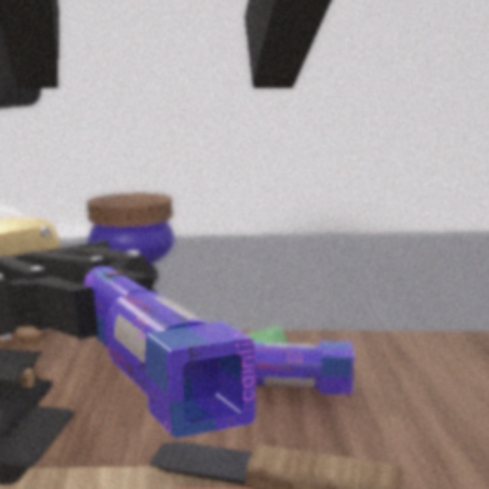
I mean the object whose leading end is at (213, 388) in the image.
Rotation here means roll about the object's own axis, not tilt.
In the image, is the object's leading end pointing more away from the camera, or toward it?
Toward

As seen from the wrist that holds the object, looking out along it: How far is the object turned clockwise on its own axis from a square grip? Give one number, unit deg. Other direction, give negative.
-1
